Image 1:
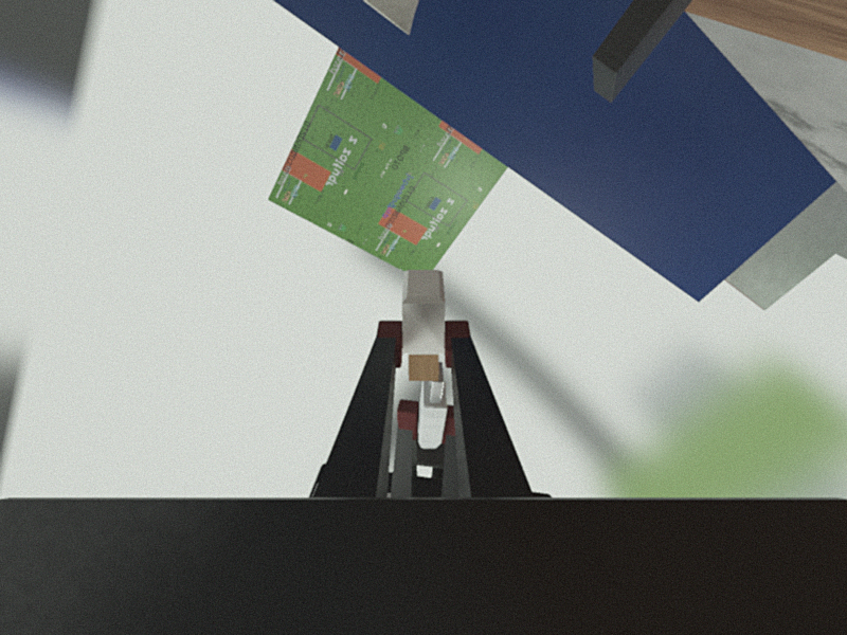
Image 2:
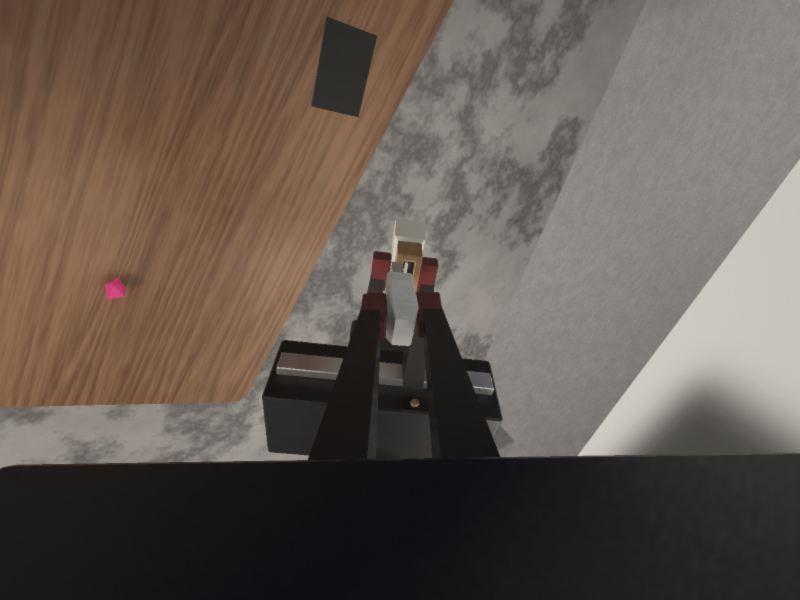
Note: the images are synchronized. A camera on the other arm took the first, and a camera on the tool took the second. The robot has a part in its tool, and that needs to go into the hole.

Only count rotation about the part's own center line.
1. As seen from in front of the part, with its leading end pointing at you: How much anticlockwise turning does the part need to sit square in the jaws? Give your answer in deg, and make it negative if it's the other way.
-9

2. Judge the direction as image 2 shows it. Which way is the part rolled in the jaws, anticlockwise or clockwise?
Clockwise

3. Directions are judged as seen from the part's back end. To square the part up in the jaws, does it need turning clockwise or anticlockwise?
Anticlockwise

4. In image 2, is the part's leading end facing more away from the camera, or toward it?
Away

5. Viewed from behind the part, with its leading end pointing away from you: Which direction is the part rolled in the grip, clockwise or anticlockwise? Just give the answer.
Clockwise
